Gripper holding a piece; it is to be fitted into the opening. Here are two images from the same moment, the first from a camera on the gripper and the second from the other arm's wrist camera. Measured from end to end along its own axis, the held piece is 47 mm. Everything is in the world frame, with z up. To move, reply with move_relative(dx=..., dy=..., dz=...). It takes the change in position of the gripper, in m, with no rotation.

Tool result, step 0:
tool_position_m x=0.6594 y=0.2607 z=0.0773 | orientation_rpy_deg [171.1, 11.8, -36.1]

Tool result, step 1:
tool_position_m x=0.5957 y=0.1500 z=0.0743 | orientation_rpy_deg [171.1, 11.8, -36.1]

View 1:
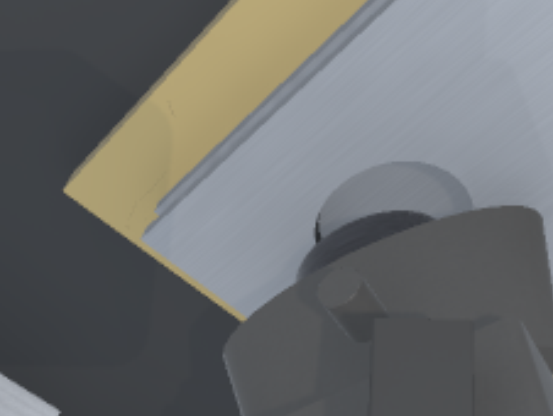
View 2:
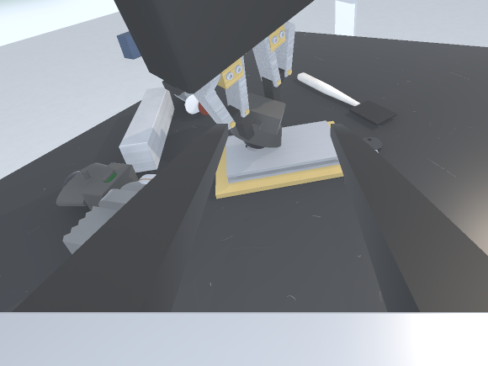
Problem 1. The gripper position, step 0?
x=0.6594 y=0.2607 z=0.0773

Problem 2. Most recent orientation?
[171.1, 11.8, -36.1]
